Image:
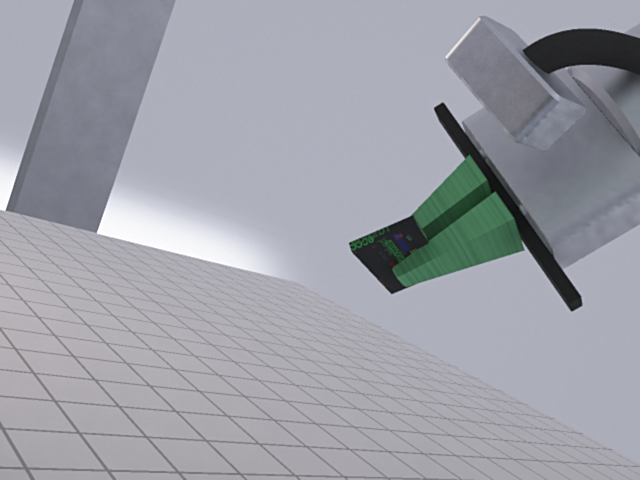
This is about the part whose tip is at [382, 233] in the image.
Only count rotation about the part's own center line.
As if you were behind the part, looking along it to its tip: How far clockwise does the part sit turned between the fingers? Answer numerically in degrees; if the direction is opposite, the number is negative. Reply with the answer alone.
-9
